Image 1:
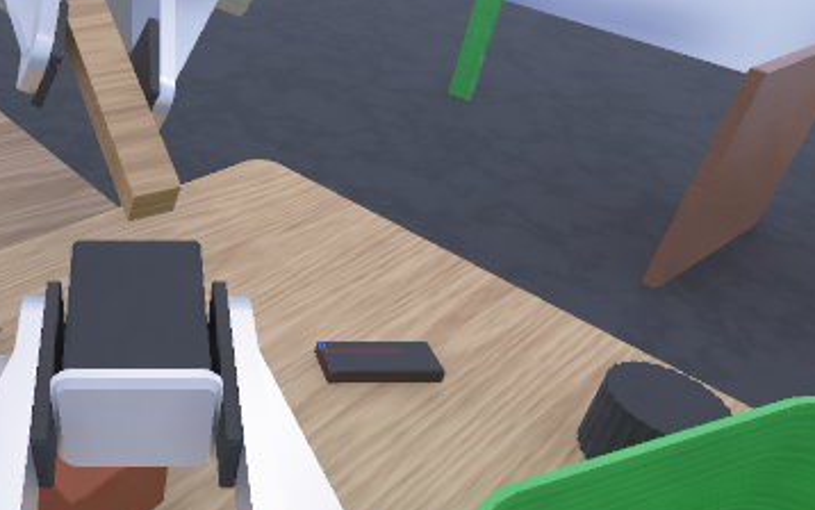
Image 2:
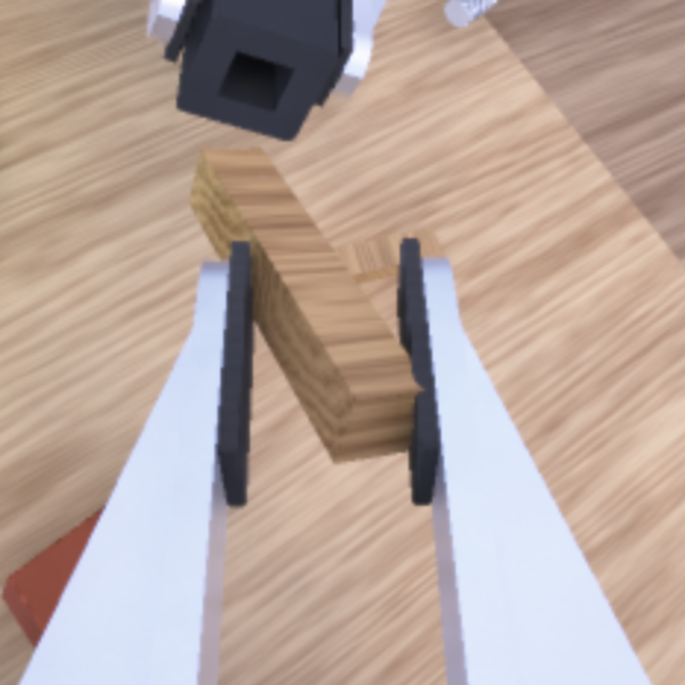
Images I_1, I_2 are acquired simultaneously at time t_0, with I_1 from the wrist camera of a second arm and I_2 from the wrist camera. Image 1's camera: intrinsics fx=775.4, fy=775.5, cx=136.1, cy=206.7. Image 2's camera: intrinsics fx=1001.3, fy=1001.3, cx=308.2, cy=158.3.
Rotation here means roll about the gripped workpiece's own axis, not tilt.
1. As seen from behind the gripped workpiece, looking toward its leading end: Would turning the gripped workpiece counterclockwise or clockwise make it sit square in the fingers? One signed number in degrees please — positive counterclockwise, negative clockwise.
17
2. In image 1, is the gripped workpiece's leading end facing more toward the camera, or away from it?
Toward
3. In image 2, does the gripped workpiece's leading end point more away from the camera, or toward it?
Away
